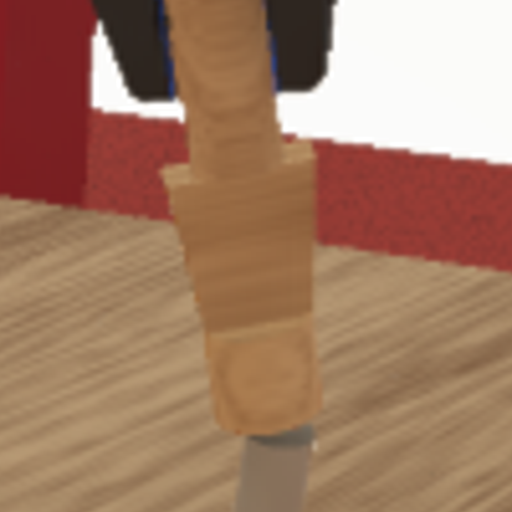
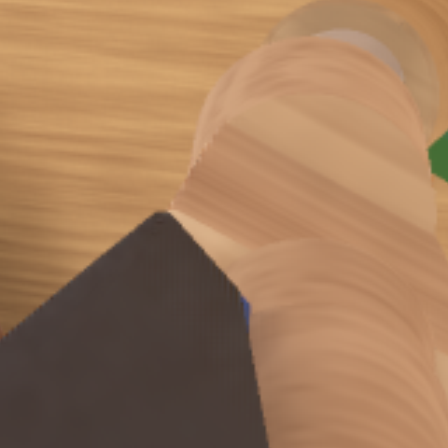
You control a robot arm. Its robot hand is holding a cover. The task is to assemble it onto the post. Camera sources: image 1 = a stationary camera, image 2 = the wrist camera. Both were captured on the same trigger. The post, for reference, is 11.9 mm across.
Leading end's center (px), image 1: (268, 410)
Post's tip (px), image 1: (280, 431)
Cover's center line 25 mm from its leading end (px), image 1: (251, 273)
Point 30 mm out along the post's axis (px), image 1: (305, 269)
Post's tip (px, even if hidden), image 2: (301, 116)
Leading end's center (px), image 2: (309, 147)
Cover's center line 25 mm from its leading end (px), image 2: (309, 252)
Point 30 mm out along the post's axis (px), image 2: (227, 155)
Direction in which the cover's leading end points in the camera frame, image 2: [0.00, -0.21, 0.98]
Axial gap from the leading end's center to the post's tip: 3.1 mm
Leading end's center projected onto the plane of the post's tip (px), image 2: (316, 143)
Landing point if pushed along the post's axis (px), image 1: (266, 427)
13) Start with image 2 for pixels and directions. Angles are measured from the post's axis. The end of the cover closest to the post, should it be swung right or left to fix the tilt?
It should be swung right.
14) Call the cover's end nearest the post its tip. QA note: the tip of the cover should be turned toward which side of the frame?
Right
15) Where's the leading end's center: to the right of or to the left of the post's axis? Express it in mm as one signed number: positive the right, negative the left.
1.3
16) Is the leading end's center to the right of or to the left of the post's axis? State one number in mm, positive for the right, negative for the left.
1.3
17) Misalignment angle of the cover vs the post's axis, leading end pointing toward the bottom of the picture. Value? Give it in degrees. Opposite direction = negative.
-11
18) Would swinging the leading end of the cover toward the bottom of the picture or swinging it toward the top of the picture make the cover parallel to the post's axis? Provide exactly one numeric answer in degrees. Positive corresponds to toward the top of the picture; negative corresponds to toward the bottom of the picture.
-11
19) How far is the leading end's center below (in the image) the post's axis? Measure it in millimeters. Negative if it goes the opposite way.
2.2
